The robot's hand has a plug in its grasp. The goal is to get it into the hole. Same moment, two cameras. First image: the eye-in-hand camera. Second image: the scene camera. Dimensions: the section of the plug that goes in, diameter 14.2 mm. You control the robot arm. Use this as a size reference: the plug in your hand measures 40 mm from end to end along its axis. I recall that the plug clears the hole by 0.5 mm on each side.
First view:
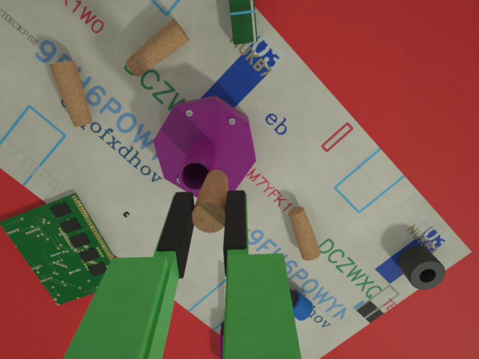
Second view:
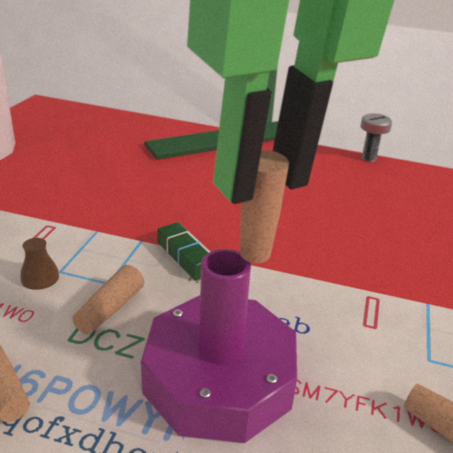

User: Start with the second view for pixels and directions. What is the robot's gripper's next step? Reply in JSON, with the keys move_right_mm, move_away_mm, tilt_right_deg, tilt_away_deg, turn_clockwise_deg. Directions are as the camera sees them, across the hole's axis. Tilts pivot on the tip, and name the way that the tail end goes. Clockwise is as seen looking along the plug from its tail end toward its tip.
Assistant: {"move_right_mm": -10.6, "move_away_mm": -5.1, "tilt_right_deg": -1, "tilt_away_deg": 3, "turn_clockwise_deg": 0}
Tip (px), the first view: (216,180)
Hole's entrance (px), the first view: (195,176)
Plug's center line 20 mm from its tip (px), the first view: (213,196)
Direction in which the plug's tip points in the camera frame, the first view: [0.01, -0.41, 0.91]
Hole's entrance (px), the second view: (226,263)
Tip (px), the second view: (255,253)
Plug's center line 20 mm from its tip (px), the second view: (260,209)
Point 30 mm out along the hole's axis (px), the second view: (230,193)
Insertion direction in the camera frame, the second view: [-0.05, 0.84, 0.54]
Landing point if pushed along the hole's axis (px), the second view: (254,257)
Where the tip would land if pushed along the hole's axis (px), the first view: (217,178)
